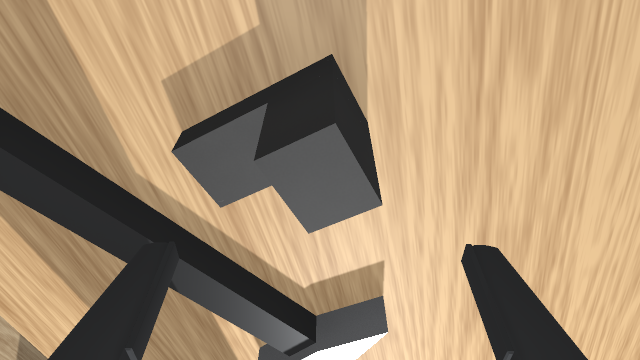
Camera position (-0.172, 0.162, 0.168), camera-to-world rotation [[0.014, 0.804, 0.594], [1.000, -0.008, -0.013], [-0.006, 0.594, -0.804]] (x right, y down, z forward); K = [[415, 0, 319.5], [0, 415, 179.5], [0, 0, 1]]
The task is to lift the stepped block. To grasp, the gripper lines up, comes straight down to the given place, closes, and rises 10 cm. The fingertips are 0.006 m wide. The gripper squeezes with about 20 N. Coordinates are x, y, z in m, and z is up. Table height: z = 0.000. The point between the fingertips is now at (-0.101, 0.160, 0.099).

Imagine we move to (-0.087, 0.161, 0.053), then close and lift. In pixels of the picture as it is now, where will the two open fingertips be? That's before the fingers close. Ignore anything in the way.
(226, 178) and (421, 179)

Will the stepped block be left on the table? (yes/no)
no
